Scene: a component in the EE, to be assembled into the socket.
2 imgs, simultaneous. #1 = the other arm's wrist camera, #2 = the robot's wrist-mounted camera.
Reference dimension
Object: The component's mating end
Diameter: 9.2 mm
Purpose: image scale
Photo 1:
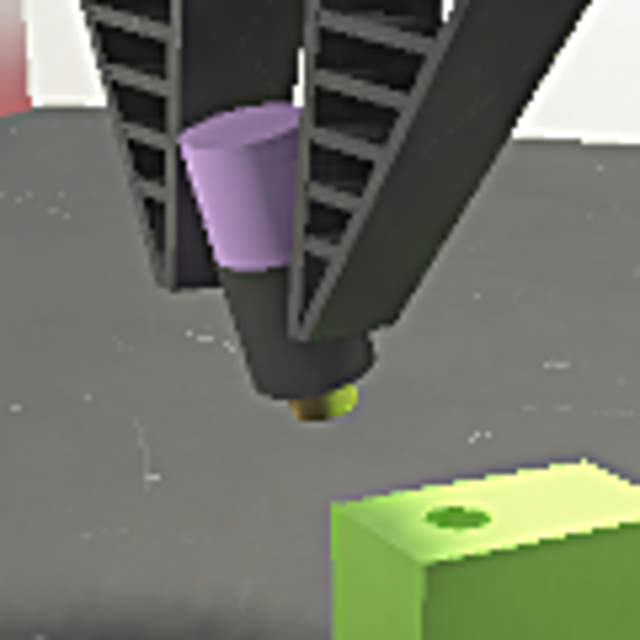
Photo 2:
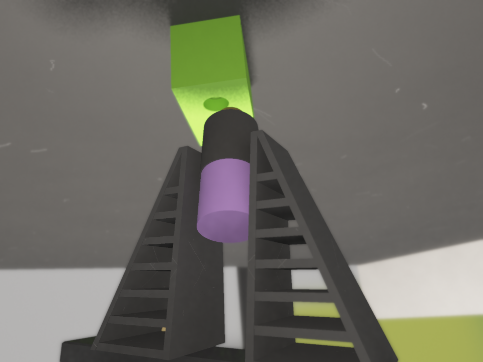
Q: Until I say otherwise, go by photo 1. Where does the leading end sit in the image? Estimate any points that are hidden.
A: [325, 406]

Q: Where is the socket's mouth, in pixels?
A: [457, 517]

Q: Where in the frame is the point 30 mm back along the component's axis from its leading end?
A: [265, 199]

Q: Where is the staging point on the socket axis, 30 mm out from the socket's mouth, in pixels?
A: [462, 313]

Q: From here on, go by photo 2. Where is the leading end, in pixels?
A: [231, 117]

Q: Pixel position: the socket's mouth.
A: [216, 104]

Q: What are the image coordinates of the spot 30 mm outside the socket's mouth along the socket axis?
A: [221, 178]

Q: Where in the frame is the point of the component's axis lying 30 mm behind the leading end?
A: [229, 195]

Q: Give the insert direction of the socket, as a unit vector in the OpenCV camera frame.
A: [-0.08, -0.93, 0.36]

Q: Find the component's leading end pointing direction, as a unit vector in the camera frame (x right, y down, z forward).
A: [0.00, -0.79, 0.61]

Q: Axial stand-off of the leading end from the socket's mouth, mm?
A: 16.9 mm

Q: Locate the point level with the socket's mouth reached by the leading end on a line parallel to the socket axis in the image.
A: [227, 73]

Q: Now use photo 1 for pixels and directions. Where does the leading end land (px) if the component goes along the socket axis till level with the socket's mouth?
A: [326, 521]

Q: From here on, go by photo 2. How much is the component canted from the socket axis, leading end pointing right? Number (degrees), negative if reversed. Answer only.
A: 5

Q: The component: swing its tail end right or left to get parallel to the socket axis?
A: right

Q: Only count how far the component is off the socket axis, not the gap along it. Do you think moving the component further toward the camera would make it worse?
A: Yes

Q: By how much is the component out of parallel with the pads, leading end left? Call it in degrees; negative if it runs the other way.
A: 10

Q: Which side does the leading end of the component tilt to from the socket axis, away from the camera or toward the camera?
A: away

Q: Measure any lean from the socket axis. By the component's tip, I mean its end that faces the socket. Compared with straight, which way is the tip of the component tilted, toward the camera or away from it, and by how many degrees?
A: Away from the camera, 17°
